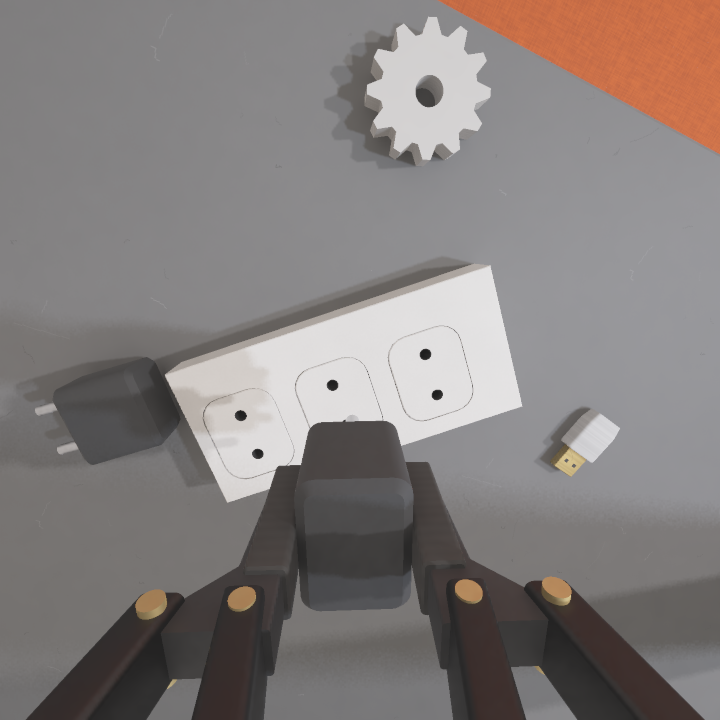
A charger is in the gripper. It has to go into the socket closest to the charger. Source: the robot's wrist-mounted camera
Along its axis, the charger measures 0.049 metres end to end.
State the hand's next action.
Tilt the charger's rear end 2 deg to the right, pivoting on its tip. Roll it 17 deg anticlockwise, as seen from its rear end. Move the charger 3.7 mm to the left. Then push it straight in.
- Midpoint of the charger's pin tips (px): [352, 446]
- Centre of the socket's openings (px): [339, 405]
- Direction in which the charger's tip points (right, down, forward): [-0.03, -0.27, 0.96]
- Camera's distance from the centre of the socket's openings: 17.4 cm
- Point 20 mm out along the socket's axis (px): [340, 424]
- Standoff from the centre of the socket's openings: 38.6 mm
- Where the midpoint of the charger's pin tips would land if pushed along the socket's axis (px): [348, 403]
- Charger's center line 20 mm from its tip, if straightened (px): [356, 479]
